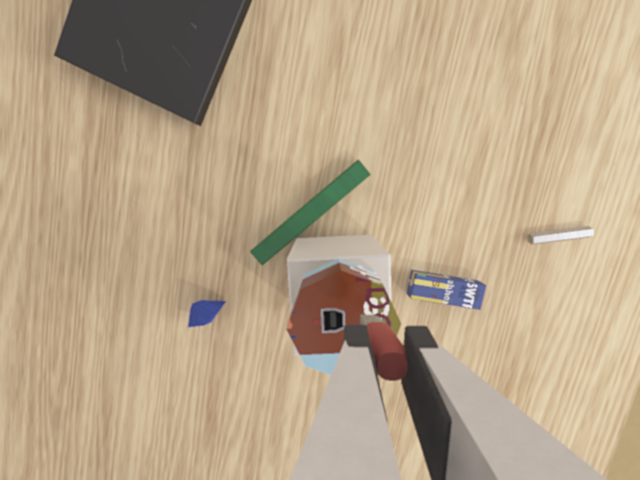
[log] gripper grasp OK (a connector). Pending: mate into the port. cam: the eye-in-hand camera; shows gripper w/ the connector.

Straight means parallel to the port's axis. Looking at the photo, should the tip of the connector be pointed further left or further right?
It should be pointed further right.

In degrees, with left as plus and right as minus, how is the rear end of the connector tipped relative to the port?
-3°

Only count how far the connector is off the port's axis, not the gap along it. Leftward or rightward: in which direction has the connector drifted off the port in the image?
Rightward

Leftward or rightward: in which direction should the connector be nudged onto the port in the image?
Leftward

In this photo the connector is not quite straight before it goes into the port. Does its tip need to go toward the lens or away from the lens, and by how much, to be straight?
Toward the lens, 5°

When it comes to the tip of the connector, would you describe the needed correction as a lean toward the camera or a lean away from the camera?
Toward
